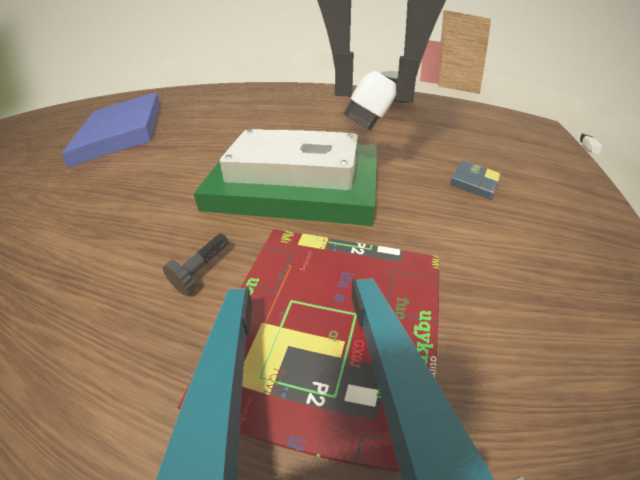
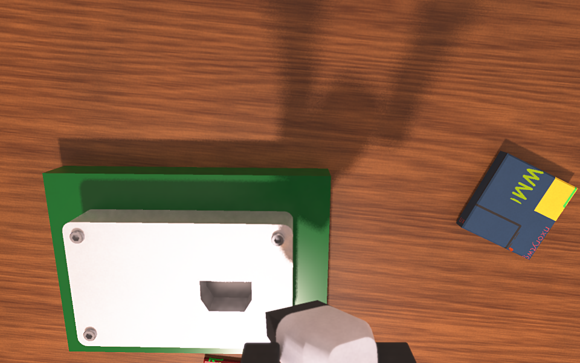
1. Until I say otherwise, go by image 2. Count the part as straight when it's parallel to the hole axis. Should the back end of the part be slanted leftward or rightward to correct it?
It should be slanted leftward.
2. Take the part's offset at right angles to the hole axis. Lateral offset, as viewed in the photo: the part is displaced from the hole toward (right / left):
Right
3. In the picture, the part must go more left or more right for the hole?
More left
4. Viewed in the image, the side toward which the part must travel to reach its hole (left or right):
Left
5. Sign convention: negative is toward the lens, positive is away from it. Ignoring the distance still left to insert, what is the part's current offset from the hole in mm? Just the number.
-5.7
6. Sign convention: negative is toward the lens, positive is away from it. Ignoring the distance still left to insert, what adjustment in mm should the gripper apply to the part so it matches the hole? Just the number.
5.7
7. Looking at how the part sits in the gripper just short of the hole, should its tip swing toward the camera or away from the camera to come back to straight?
Its tip should swing 22° toward the camera.
